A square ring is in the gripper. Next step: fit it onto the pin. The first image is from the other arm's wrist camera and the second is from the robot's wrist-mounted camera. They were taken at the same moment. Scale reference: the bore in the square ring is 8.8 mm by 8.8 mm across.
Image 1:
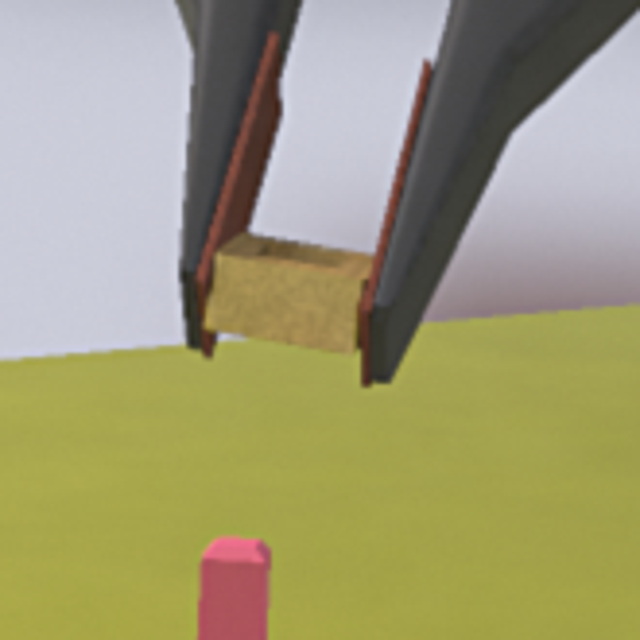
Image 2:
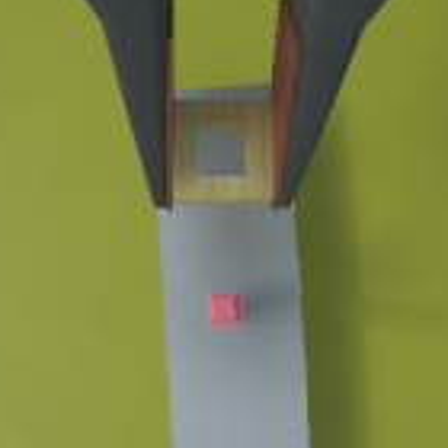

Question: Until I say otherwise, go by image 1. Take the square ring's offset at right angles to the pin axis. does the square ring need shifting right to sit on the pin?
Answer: no
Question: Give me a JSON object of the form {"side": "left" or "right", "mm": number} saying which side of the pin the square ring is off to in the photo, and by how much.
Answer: {"side": "right", "mm": 4.4}
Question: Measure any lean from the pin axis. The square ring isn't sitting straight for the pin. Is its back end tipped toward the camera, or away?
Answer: Toward
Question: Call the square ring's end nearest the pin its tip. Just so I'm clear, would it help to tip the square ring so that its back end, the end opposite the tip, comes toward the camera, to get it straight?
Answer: No
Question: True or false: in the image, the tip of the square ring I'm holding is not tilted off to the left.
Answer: False
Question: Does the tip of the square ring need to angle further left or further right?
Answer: Further right
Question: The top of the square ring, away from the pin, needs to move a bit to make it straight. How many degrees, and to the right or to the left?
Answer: 6° to the left
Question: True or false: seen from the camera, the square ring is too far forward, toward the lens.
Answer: False
